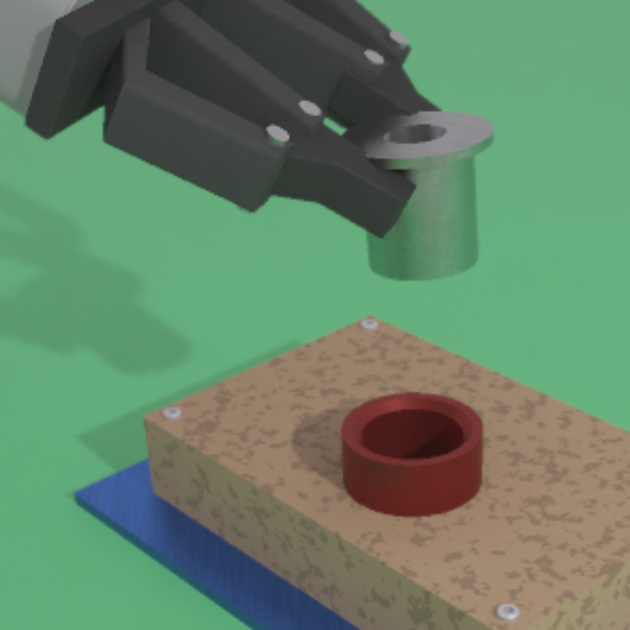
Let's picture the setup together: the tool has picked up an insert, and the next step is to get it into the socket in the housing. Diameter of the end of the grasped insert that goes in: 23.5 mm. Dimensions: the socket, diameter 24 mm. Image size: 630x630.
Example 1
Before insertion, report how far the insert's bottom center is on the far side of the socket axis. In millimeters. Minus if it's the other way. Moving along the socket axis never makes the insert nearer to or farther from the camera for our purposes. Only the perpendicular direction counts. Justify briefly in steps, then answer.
Bottom at [423, 259], socket at [412, 427]
Gap along the axis ≈ 42.0 mm
Pushed straight in, it lands at [423, 429]
Its miss has a component of 1.7 px to the near side
Scale that way ≈ 2.22 px/mm
Offset = 1.7 / 2.22 = 0.8 mm
Answer: -0.8
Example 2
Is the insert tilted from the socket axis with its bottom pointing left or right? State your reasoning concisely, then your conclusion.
Bottom at [423, 259]
20 mm back along its center line: [417, 167]
If it were straight, that would be at [424, 168]
The difference has a component of 6.3 px left
At about 4.88 px/mm, that's 6.3 / 4.88 = 1.3 mm
Its tail end leans asin(1.3 / 20) = 4° that way, so its bottom points right
Answer: right
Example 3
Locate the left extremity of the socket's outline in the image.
[360, 427]
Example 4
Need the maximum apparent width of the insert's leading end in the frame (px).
110 px
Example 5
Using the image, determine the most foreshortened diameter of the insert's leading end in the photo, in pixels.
40 px
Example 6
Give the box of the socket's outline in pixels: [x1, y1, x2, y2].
[360, 401, 463, 454]
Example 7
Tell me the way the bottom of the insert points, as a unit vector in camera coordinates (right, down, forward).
[0.10, 0.84, 0.53]
